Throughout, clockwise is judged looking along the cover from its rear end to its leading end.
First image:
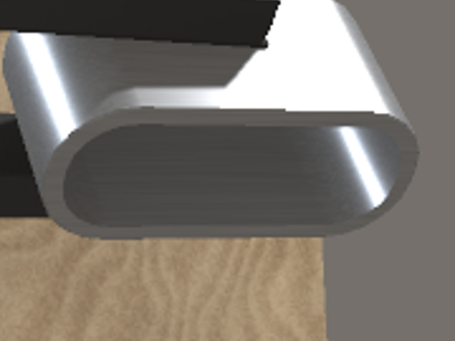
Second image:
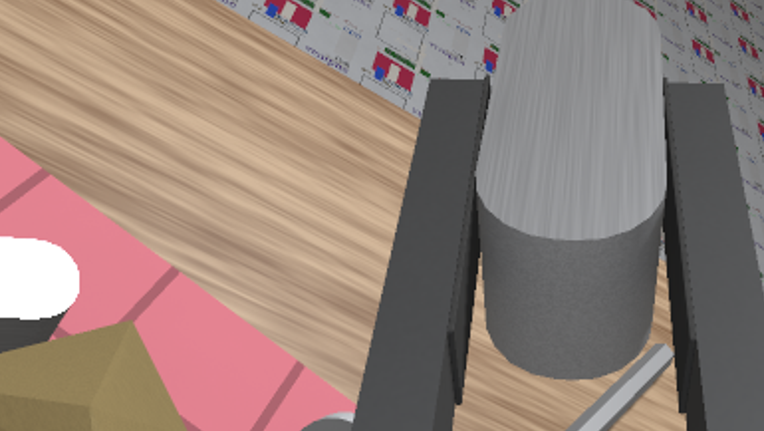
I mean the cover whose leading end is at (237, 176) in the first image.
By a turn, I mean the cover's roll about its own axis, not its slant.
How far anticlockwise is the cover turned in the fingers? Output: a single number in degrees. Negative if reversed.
-2
